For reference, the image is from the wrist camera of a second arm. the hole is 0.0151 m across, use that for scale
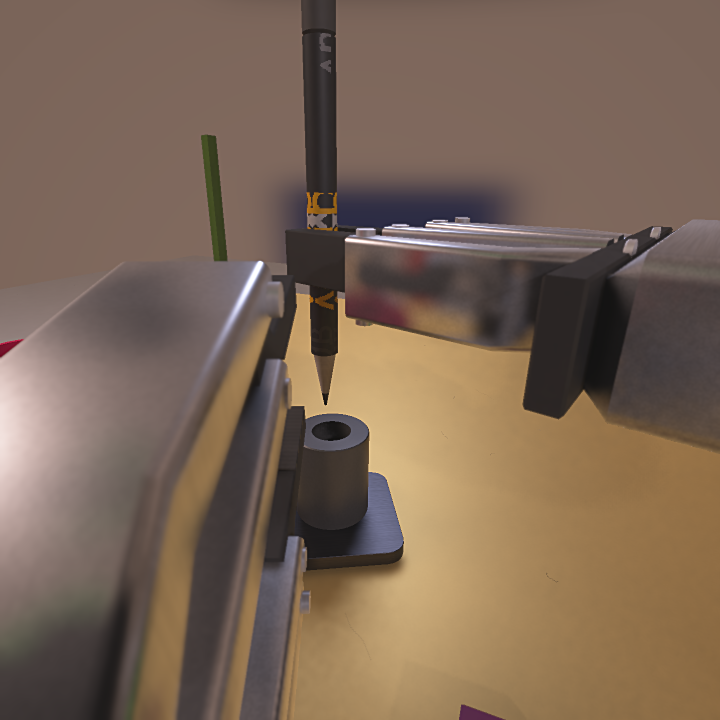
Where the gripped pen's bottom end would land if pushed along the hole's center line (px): (326, 431)
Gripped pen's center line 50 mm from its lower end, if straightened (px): (323, 269)
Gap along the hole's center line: 11.2 mm
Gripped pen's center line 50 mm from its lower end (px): (323, 269)
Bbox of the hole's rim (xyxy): [311, 421, 351, 440]
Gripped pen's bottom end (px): (325, 404)
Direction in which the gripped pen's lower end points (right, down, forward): [-0.01, 0.93, 0.36]
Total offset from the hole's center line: 2.0 mm
